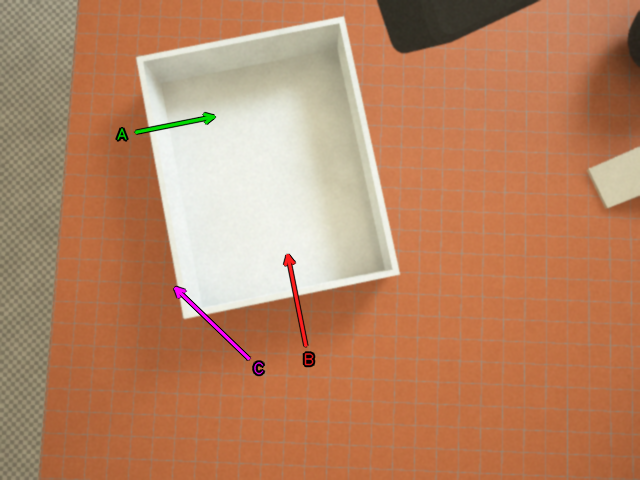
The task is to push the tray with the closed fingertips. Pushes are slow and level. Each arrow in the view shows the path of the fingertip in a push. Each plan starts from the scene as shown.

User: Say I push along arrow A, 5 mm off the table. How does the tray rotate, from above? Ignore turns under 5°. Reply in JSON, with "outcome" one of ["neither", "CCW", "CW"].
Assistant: {"outcome": "CW"}

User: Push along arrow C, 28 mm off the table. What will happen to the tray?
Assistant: It slides, and turns clockwise by about 15° (seen from above).
